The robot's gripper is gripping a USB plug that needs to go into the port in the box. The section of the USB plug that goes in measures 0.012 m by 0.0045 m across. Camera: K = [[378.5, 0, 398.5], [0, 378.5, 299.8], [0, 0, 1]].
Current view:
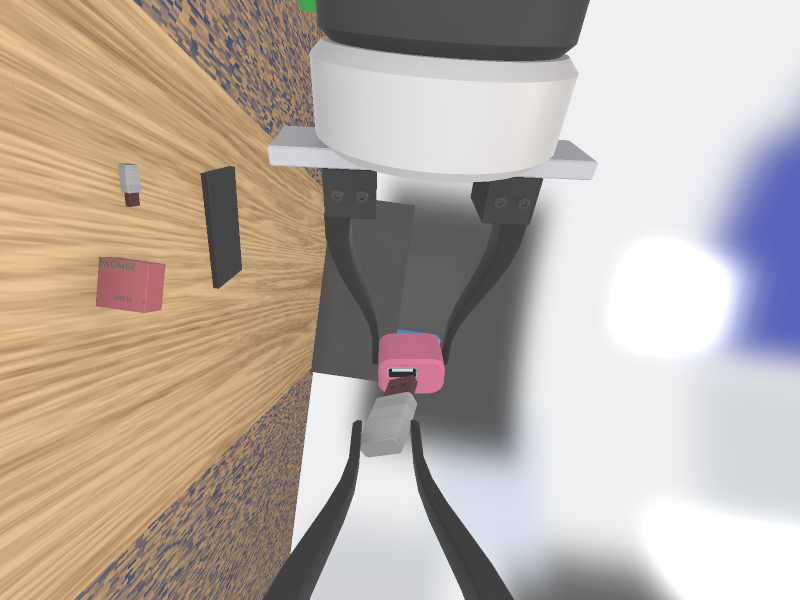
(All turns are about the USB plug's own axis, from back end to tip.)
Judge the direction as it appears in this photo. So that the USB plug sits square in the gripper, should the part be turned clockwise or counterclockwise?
clockwise
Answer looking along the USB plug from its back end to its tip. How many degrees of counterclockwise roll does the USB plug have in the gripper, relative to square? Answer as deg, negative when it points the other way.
28.3
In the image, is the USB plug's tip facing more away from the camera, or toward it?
away
